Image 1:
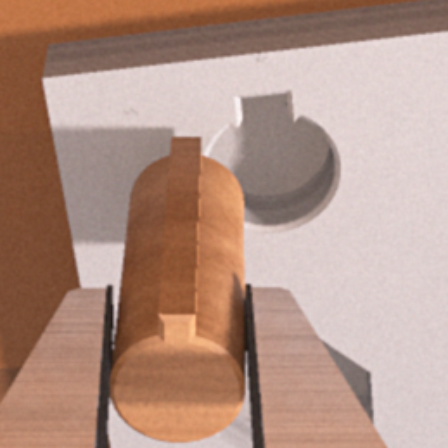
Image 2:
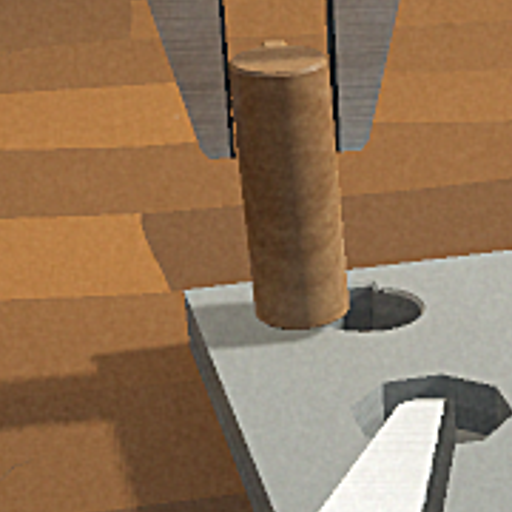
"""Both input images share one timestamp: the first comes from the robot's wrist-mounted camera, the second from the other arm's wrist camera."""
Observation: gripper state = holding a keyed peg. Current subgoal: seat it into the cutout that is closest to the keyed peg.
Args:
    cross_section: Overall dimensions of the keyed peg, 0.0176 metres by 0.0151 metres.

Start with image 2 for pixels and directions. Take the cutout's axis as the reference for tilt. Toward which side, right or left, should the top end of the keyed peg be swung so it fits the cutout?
right
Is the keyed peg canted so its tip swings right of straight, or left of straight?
Right
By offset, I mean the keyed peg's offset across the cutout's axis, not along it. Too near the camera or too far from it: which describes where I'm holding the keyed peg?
Too near the camera.
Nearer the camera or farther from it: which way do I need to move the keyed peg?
Farther from it.
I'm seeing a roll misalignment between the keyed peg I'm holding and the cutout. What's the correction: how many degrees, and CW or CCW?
7° CCW
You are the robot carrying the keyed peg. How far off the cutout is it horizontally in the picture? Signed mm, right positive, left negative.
-11 mm
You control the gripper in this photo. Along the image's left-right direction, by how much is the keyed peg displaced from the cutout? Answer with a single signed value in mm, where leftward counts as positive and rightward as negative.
+11 mm
